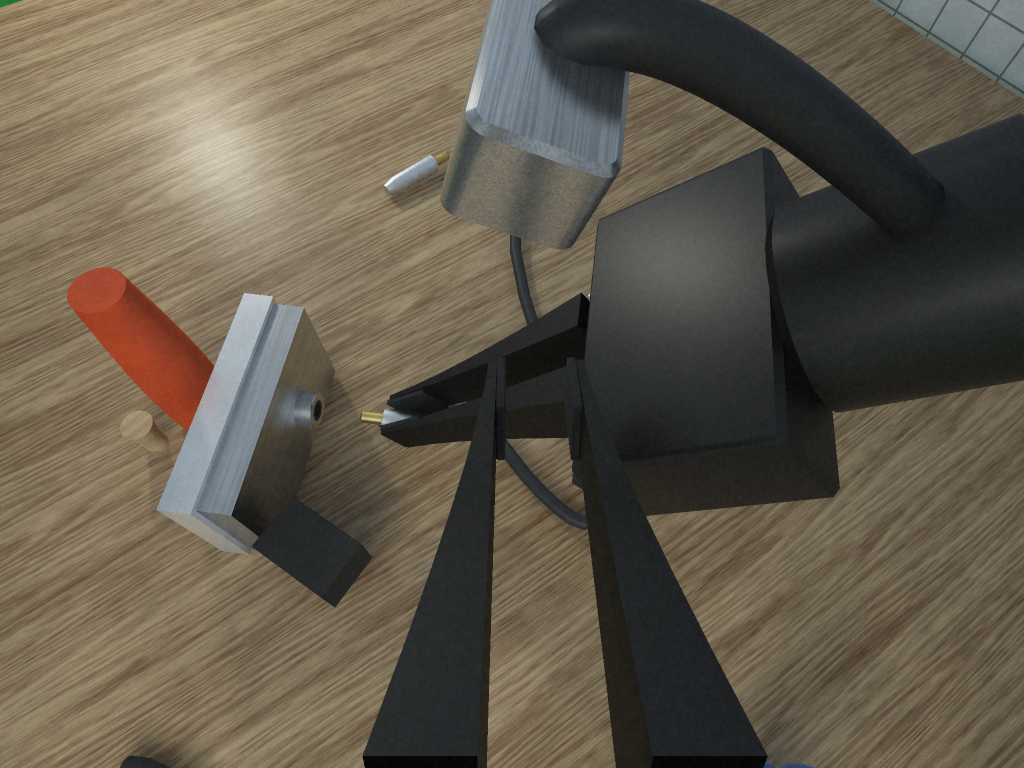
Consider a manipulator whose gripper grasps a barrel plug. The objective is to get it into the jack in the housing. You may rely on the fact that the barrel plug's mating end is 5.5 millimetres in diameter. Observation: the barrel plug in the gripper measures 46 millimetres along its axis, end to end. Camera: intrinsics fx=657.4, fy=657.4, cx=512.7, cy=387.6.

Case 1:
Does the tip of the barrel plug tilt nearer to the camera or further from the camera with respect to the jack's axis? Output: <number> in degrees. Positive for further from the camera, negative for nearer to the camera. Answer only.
0
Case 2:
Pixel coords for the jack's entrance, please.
[317, 410]
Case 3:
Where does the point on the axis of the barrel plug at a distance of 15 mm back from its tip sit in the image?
[393, 420]
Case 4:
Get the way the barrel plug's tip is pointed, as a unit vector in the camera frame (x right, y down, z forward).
[-0.99, -0.12, 0.07]
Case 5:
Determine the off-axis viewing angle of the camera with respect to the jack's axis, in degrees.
70 degrees
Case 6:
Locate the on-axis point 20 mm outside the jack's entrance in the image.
[360, 415]
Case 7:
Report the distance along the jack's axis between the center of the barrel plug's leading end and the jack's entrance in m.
0.0206 m
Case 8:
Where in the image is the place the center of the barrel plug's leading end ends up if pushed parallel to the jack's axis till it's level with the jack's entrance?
[317, 410]
